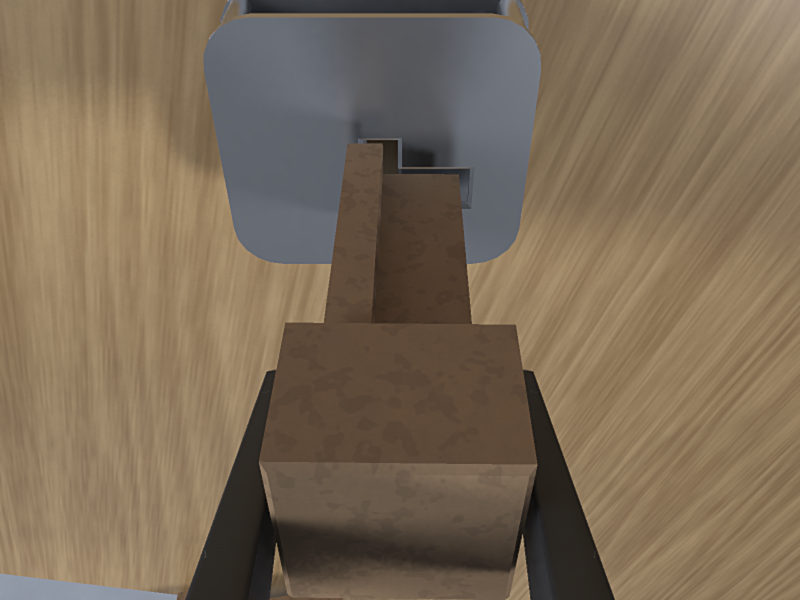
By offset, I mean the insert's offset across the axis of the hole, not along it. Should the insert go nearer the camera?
No
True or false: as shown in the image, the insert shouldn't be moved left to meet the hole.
True
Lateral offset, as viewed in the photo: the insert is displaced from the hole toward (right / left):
Left
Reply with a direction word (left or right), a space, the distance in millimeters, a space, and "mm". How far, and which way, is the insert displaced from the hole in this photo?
left 3.0 mm
